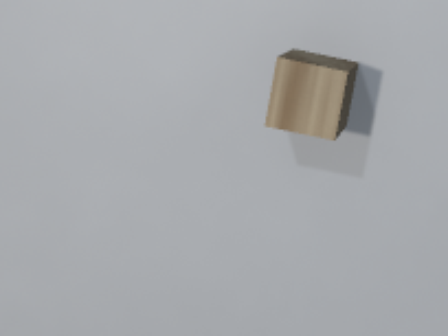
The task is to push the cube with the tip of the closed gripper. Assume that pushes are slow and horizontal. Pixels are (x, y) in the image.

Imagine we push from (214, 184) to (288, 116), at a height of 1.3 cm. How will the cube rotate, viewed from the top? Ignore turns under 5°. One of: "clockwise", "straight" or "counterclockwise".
clockwise
